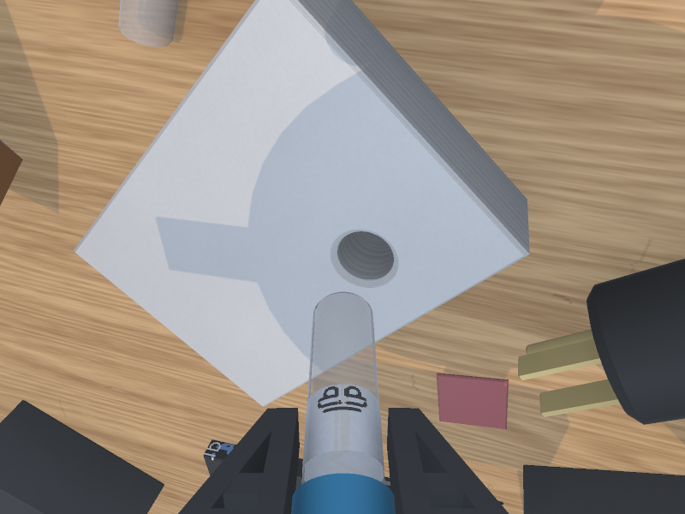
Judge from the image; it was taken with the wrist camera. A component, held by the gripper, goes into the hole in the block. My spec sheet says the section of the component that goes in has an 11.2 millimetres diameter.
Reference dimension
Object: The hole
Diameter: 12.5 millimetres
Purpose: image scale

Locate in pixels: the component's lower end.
(343, 312)

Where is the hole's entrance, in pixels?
(363, 259)

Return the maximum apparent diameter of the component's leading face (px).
53 px

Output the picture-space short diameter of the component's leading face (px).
39 px

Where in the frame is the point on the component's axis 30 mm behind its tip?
(343, 455)

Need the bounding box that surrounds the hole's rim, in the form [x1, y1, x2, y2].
[335, 234, 392, 283]

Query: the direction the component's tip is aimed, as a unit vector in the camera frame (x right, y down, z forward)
[0.00, -0.59, 0.81]

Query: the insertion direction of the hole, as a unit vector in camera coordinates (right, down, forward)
[0.27, -0.55, 0.79]

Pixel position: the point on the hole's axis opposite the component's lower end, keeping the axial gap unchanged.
(343, 308)

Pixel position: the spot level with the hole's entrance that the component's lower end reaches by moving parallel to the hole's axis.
(363, 263)

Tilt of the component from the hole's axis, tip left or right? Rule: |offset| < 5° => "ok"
left

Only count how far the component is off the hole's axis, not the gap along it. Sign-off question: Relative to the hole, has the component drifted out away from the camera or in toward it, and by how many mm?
Out away from the camera, 1.0 mm

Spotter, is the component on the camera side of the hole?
No
